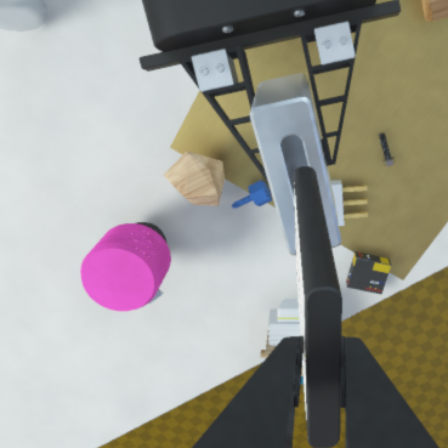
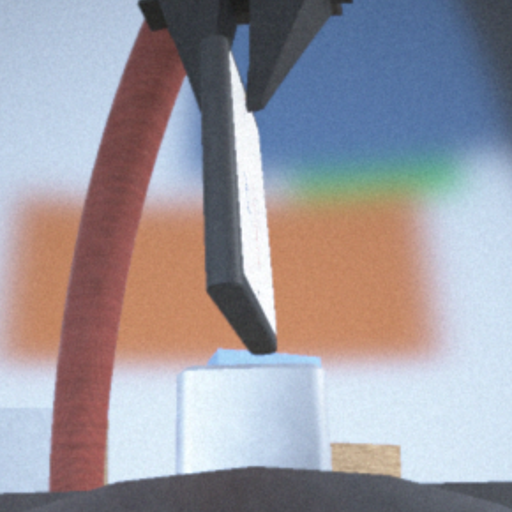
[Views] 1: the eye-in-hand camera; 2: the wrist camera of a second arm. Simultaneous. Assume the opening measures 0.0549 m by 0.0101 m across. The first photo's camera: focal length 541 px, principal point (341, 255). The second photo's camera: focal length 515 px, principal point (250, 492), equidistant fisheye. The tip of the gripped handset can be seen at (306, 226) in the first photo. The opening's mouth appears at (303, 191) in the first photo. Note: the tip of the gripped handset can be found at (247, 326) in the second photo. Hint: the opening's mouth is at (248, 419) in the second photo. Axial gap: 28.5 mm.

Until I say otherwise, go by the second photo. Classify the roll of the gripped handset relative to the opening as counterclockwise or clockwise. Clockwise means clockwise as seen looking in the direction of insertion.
clockwise
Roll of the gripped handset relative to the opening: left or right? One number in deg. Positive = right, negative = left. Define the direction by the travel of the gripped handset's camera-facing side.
-12
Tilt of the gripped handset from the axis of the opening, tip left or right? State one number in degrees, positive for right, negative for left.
2
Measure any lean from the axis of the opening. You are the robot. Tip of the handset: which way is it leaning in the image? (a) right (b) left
a
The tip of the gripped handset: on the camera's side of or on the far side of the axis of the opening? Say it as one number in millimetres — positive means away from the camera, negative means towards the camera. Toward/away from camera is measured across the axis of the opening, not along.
4.7
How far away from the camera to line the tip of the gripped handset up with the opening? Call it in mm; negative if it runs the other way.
-4.7
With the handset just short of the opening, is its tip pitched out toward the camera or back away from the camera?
Back away from the camera
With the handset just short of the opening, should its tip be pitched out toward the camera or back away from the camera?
Out toward the camera
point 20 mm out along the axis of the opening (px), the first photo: (303, 208)
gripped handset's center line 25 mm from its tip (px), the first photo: (309, 251)
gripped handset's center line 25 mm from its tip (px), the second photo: (242, 251)
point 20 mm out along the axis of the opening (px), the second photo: (246, 347)
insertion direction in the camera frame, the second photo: [0.02, 0.99, -0.10]
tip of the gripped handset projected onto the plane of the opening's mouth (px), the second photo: (249, 423)
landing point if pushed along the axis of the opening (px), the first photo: (304, 200)
